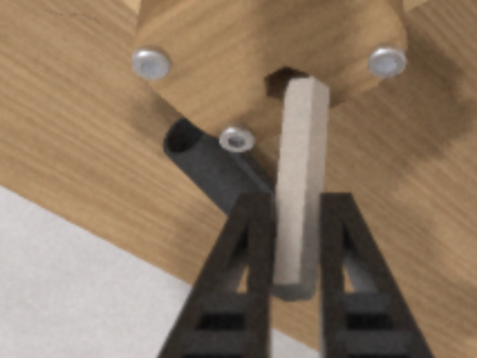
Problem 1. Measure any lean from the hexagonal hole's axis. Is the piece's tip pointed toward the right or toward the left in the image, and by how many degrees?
Toward the right, 3°
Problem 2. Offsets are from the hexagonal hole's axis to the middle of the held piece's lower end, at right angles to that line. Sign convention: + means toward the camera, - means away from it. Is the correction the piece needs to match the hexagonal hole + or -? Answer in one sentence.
The correction is -.
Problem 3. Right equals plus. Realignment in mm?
-3 mm
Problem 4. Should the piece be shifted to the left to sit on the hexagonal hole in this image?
Yes
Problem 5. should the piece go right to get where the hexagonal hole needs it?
no
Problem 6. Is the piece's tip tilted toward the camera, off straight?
Yes.
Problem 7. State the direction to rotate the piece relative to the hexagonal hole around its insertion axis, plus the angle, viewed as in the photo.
counterclockwise, 21°
